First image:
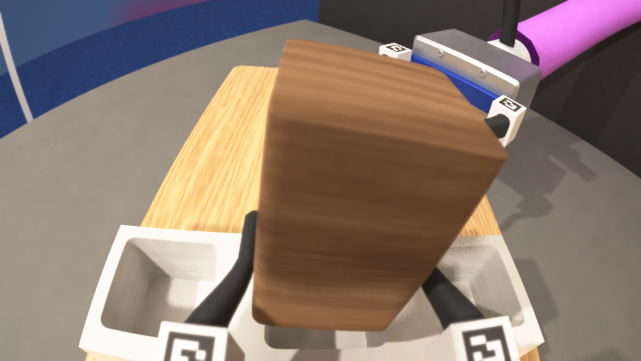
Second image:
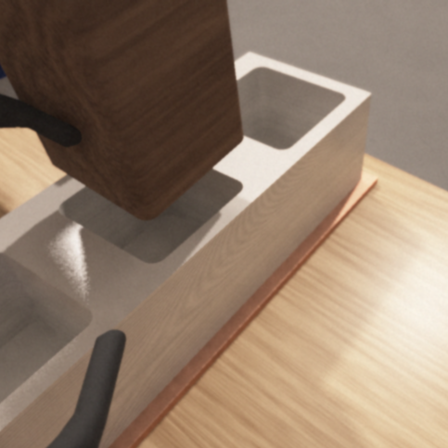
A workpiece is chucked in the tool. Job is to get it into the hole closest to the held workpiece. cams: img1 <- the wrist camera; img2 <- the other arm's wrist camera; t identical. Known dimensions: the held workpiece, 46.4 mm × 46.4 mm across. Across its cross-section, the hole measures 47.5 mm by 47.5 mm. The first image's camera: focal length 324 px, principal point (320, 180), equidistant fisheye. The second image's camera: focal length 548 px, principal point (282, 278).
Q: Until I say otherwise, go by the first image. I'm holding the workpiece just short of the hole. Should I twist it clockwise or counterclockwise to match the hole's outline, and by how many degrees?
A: Counterclockwise, 2 degrees.
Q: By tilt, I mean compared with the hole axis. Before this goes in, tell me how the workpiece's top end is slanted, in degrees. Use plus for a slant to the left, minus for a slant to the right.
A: -5°
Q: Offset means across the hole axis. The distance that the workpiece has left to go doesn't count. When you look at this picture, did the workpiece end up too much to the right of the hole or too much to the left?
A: left
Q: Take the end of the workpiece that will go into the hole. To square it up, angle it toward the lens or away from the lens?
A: Away from the lens
